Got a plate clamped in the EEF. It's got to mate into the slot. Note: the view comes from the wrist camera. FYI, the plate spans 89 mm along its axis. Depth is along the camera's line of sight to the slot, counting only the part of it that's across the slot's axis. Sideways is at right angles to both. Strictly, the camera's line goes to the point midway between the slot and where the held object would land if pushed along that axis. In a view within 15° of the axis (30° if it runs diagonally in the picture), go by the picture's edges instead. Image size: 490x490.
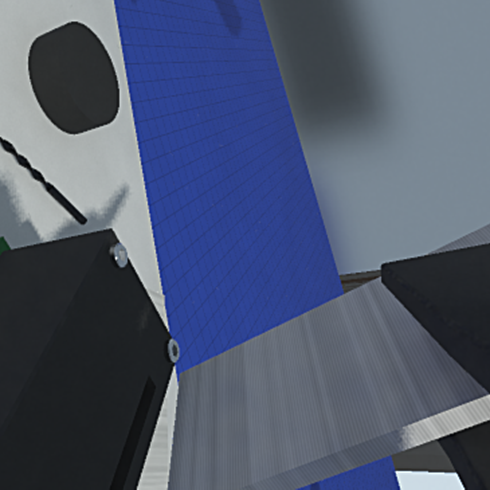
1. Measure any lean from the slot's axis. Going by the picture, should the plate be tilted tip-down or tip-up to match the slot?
tip-up
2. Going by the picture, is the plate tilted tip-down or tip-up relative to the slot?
tip-down
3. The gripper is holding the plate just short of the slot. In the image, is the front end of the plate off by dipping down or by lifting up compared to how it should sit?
down
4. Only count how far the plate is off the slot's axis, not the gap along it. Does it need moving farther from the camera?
Yes.
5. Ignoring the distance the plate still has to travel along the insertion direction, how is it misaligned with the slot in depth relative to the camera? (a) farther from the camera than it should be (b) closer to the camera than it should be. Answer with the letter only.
b
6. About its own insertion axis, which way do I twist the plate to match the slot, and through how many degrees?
Counterclockwise, through 6 degrees.
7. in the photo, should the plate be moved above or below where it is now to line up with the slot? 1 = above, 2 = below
2
